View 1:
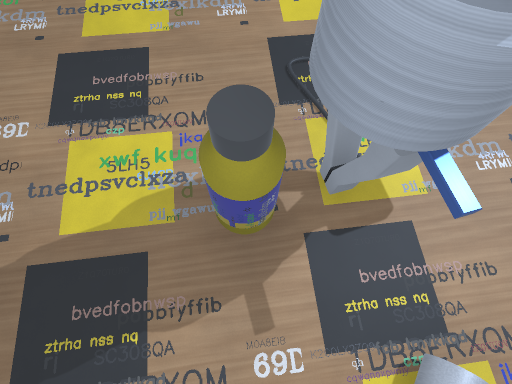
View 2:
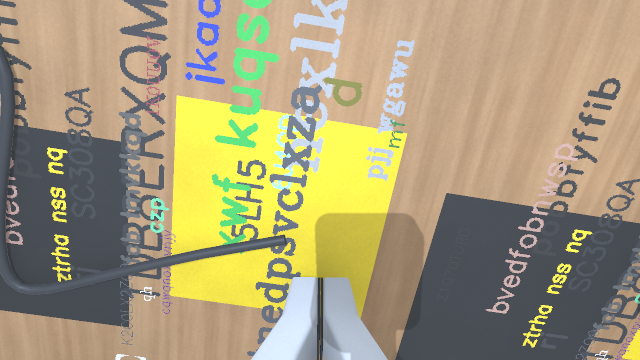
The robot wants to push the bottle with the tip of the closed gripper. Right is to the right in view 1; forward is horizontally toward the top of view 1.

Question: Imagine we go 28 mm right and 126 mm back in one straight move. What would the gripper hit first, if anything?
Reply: The steel rod
